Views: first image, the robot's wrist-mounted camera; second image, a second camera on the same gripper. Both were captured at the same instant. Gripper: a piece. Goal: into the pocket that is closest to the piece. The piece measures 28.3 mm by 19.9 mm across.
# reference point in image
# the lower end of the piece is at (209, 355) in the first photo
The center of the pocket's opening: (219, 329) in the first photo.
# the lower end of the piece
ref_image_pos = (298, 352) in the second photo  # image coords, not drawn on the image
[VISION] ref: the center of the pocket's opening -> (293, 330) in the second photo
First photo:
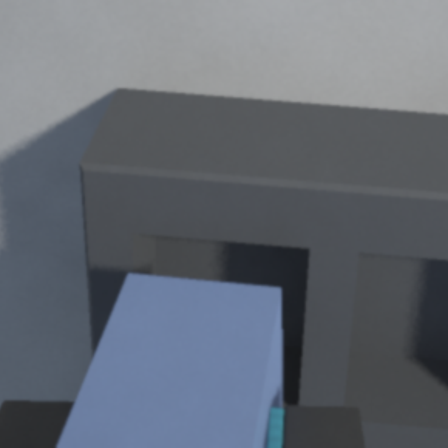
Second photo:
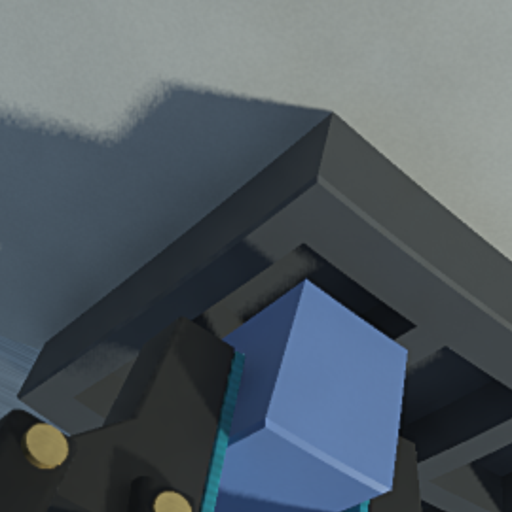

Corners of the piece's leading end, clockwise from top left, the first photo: (135, 273), (276, 287), (277, 431), (149, 417)
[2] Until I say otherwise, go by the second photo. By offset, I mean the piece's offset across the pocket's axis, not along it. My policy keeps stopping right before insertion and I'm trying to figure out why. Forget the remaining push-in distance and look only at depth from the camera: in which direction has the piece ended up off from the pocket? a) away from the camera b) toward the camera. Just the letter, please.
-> b
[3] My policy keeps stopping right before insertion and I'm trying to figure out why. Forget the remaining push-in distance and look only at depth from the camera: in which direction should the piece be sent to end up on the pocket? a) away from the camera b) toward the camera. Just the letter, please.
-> a
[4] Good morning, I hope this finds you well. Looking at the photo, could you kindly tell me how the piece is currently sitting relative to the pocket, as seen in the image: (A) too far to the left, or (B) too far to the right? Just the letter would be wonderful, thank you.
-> B
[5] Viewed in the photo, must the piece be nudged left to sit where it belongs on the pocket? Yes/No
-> Yes
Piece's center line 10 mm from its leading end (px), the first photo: (190, 429)
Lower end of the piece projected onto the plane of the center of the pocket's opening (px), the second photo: (304, 322)
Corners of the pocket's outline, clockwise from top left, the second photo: (178, 329), (303, 242), (417, 326), (285, 400)
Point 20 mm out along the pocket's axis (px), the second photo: (272, 425)
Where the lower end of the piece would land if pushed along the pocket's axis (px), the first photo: (218, 313)
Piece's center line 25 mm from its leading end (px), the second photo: (264, 480)
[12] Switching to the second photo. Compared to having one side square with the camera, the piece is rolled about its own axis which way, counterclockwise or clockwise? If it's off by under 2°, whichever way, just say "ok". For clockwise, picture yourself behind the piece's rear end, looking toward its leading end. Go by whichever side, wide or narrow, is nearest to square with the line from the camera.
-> Clockwise
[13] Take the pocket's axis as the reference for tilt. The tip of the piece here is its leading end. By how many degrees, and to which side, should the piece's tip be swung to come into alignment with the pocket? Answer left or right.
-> 3 degrees, left
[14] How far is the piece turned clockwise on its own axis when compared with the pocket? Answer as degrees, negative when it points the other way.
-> -2
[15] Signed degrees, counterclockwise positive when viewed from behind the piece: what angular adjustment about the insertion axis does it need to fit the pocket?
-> -2
